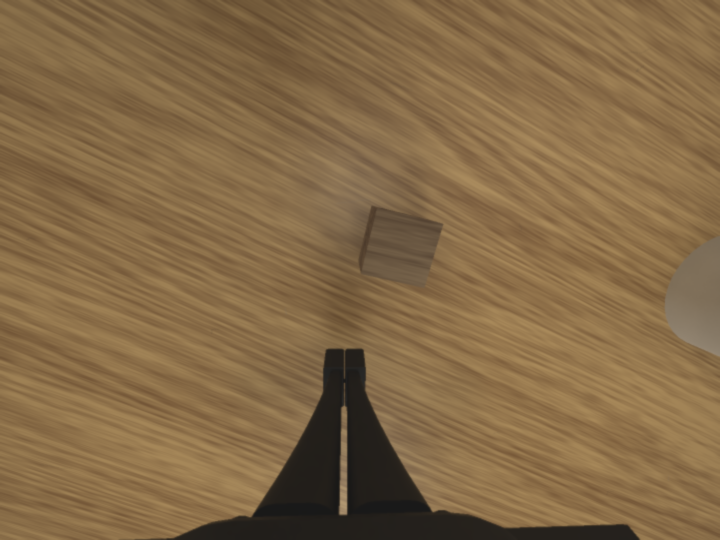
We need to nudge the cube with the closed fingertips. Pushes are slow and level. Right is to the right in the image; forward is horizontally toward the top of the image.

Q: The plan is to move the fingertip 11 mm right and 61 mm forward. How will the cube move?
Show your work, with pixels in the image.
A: The push goes from (344, 366) to (370, 226).
In the image, it goes mostly up.
The center of mass is at (396, 244).
The push's line passes left of the center of mass.
Pushing up, left of the center of mass, turns it clockwise.
Answer: It slides, and turns clockwise by about 60° (seen from above).
